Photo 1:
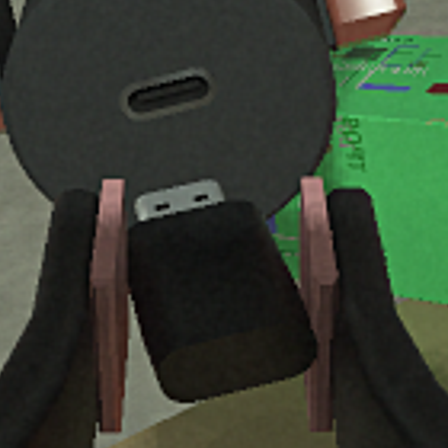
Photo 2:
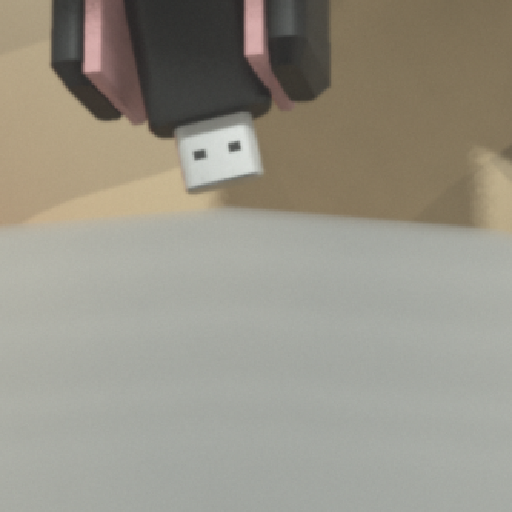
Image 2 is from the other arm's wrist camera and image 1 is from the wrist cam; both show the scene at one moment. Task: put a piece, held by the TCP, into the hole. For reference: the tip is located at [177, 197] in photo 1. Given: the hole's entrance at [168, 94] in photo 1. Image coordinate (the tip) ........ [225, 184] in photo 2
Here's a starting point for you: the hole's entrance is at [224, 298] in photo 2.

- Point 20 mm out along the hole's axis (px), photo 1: [163, 197]
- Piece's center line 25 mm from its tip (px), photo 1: [233, 348]
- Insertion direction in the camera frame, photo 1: [0.01, -0.42, 0.91]
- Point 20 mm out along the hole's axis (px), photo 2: [224, 104]
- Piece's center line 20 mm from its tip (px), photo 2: [187, 5]
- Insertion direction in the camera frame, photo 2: [0.00, 0.99, -0.17]
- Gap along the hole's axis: 0.013 m
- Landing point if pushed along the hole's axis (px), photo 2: [225, 308]
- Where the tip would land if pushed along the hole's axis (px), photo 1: [179, 131]
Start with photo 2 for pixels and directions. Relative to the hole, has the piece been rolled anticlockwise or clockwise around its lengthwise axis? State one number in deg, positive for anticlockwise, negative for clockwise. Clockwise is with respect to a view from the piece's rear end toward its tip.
-7
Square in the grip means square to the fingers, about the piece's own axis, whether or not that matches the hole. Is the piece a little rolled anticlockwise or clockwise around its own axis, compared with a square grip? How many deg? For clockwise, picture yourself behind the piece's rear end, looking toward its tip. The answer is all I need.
Anticlockwise, 8 degrees
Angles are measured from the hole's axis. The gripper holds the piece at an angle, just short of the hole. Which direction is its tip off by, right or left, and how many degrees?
Right, 11 degrees
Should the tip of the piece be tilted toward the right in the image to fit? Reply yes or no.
no
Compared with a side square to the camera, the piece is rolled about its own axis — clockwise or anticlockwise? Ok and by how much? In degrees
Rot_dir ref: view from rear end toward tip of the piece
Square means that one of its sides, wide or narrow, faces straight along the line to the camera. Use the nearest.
Clockwise, 4 degrees
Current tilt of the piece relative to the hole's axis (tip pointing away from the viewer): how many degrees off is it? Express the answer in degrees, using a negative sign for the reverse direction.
0
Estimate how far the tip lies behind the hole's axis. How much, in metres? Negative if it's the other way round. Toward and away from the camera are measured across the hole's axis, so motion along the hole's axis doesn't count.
0.004
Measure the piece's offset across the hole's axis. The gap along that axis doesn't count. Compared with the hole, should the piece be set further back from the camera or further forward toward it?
Further forward
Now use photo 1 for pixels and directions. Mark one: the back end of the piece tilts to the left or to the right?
right
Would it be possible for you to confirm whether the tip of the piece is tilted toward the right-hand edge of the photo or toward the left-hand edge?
It is tilted toward the left-hand edge.
